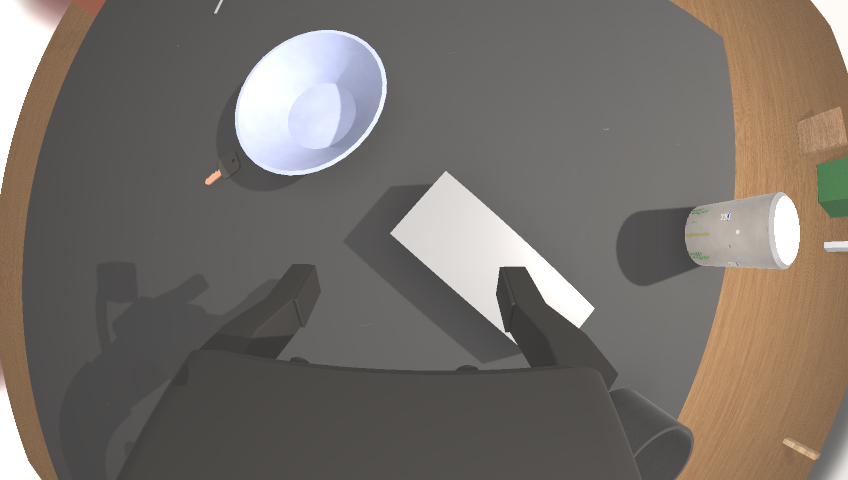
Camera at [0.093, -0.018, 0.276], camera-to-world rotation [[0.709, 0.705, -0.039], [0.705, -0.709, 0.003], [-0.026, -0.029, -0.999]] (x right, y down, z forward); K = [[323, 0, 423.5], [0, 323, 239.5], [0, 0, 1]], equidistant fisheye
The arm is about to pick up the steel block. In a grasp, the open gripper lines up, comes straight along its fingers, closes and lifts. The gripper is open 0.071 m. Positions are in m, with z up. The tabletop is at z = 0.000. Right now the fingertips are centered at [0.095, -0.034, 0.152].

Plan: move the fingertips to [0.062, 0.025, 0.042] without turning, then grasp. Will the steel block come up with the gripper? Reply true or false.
false
